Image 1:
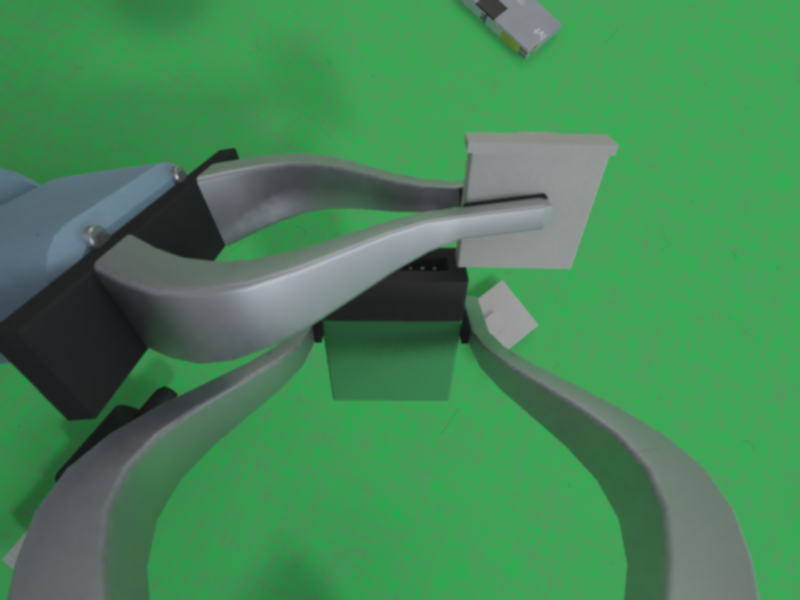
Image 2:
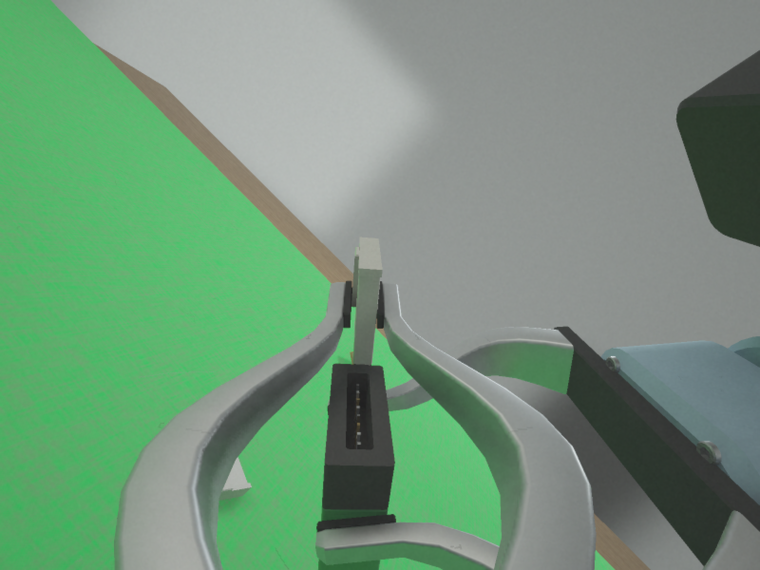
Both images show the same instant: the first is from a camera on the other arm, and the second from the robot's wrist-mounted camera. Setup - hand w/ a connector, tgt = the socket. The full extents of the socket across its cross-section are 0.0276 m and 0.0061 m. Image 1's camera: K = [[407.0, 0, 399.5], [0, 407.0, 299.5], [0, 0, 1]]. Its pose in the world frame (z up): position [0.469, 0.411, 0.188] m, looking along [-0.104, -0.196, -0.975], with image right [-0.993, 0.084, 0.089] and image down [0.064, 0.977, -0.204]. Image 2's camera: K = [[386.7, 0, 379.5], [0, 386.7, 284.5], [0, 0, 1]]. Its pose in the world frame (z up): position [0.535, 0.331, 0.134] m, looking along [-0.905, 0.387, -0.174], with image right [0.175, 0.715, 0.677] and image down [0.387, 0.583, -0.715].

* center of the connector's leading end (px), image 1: [511, 262]
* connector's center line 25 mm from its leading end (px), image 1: [534, 160]
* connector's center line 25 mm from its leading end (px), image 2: [368, 265]
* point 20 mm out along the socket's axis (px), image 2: [365, 335]
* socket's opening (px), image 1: [392, 263]
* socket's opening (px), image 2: [358, 406]
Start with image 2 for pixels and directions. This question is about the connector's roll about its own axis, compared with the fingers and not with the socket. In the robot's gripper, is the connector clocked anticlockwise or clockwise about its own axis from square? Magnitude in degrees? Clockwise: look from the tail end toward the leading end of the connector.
anticlockwise, 0.3 degrees
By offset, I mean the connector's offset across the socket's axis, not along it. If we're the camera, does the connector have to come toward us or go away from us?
toward us
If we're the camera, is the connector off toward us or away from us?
away from us
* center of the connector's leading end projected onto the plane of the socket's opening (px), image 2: [362, 345]
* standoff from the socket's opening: 1.7 mm
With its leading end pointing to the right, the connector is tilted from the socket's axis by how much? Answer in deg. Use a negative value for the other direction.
0.5
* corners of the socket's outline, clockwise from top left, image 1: [337, 255], [447, 256], [449, 271], [334, 269]
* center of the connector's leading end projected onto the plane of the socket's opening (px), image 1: [510, 267]
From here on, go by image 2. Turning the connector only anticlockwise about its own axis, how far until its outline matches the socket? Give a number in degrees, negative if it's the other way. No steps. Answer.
1.5
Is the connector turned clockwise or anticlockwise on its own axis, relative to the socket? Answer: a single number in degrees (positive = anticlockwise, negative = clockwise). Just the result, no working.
-1.5
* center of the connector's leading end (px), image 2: [362, 340]
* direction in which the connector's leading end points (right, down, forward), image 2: [-0.09, 0.92, 0.38]
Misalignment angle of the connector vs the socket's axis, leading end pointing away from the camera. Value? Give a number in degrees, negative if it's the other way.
0.5
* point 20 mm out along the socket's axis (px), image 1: [392, 186]
